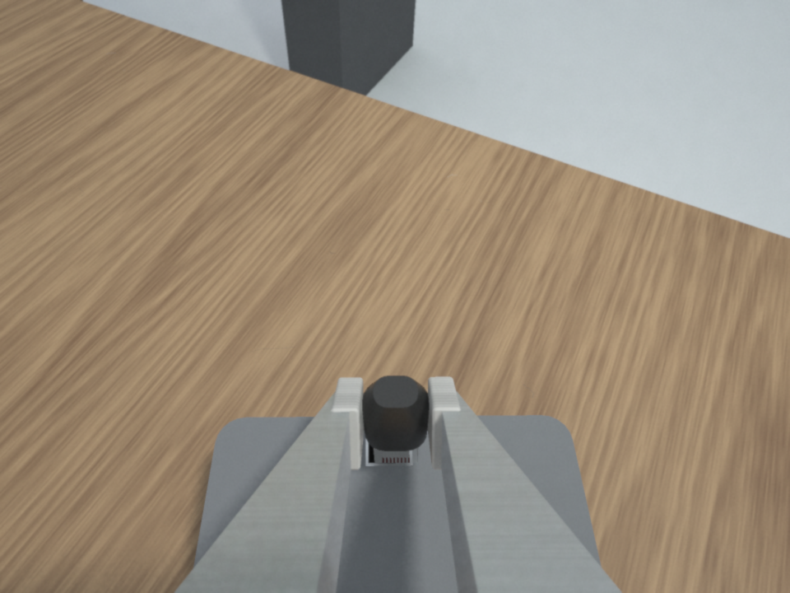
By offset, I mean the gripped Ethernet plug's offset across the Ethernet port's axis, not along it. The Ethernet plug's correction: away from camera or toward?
Away from the camera.
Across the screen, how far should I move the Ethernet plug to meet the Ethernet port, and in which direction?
2.0 mm to the left
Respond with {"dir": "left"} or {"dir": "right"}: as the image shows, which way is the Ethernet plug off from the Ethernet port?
{"dir": "right"}
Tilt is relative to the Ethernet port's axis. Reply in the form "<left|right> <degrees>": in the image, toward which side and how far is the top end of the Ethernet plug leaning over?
left 3
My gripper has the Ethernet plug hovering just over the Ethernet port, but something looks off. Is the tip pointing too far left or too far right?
Too far right.
